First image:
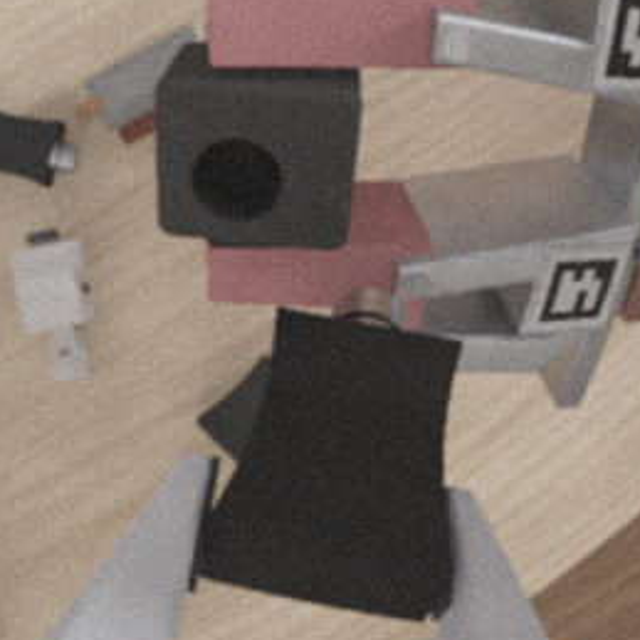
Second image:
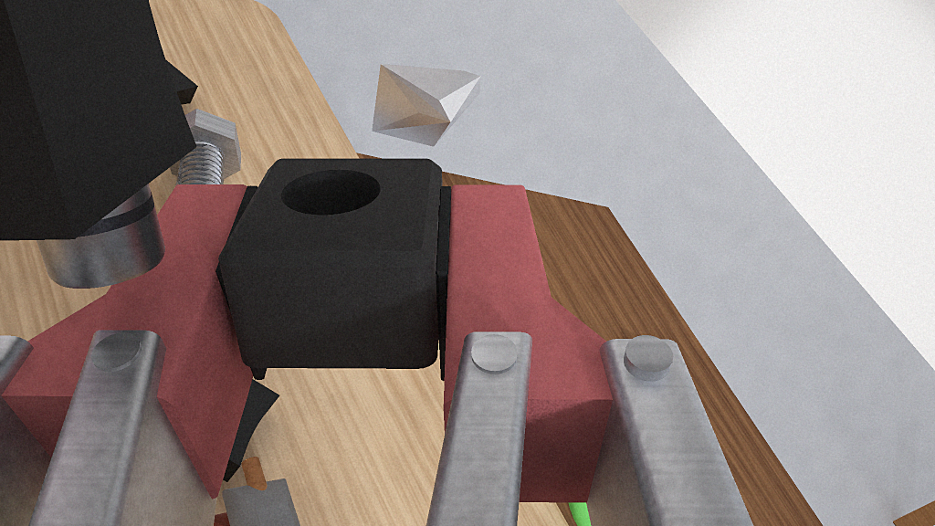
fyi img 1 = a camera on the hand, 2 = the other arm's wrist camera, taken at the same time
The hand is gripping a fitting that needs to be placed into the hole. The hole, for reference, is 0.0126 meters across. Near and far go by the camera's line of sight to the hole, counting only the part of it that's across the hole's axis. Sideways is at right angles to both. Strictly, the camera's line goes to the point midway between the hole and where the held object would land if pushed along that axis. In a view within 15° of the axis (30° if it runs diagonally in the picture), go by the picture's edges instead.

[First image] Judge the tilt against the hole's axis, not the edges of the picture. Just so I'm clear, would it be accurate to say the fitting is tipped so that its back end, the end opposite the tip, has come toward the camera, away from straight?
No

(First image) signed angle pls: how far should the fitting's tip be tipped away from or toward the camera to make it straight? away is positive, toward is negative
+2°

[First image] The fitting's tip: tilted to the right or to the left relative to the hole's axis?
right

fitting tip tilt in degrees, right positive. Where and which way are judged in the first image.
7

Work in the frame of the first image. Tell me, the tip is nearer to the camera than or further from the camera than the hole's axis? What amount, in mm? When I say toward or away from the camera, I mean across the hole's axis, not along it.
further, 19.3 mm

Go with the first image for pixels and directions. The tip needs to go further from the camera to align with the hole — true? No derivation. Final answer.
no

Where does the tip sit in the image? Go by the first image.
(369, 316)

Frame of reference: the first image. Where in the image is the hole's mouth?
(236, 181)

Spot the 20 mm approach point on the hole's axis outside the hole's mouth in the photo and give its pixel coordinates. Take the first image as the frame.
(213, 266)

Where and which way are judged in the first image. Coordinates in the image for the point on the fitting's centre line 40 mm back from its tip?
(325, 555)

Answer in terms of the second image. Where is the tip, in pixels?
(109, 264)

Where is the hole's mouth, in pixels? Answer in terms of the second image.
(331, 190)

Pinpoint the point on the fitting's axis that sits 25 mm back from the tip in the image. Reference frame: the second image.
(32, 5)

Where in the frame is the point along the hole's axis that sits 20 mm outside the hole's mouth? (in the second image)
(311, 30)

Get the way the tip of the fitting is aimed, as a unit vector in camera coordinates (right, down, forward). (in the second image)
[0.04, 0.89, 0.45]

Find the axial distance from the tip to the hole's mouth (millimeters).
1.8 mm

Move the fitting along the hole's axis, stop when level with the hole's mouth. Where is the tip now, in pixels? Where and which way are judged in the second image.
(114, 279)

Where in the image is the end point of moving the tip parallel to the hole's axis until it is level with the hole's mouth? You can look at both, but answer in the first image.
(369, 308)
